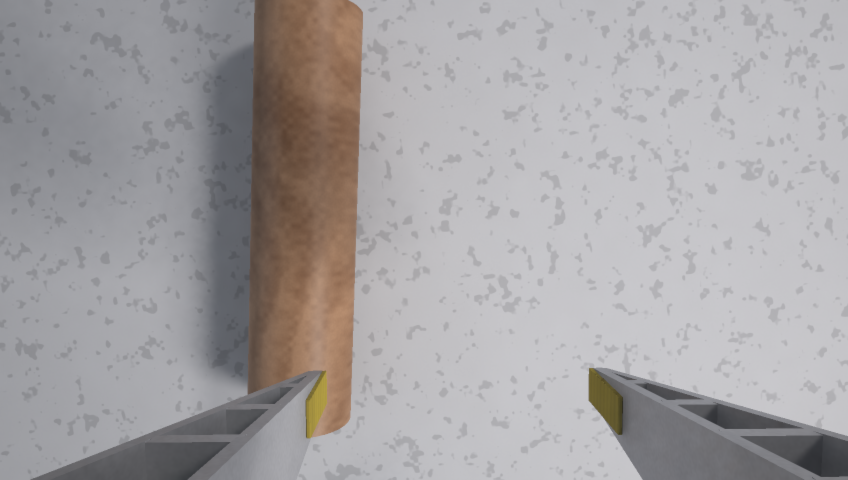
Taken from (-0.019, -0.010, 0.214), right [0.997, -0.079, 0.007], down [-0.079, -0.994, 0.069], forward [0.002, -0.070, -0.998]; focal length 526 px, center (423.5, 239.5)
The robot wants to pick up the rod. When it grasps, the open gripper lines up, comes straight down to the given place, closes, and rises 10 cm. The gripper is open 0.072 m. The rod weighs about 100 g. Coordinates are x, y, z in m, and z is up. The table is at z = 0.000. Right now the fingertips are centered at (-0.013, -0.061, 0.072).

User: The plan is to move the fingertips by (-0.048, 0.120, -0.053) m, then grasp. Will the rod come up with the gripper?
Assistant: Yes.

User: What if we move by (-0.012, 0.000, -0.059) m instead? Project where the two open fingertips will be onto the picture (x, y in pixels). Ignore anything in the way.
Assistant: (322, 336) and (508, 334)

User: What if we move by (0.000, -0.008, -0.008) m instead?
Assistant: (334, 404) and (580, 402)
